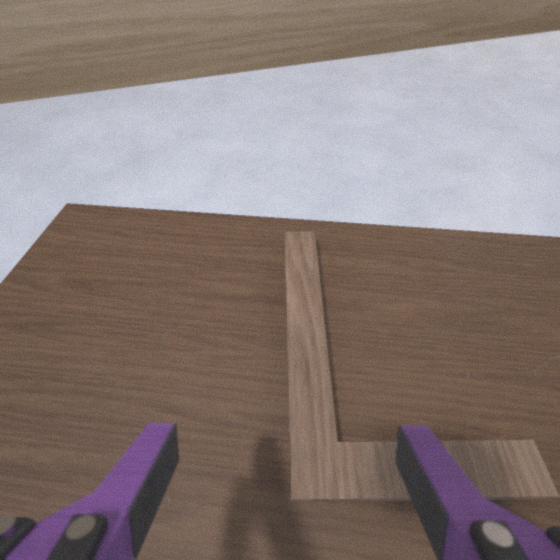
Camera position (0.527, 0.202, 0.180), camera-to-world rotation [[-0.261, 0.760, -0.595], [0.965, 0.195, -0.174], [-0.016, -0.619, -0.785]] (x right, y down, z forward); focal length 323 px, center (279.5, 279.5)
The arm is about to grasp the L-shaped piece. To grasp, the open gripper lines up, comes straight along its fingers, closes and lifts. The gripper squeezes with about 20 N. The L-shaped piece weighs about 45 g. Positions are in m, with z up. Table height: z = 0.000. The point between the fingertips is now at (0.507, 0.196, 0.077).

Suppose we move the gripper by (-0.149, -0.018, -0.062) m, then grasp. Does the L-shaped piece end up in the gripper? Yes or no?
Yes
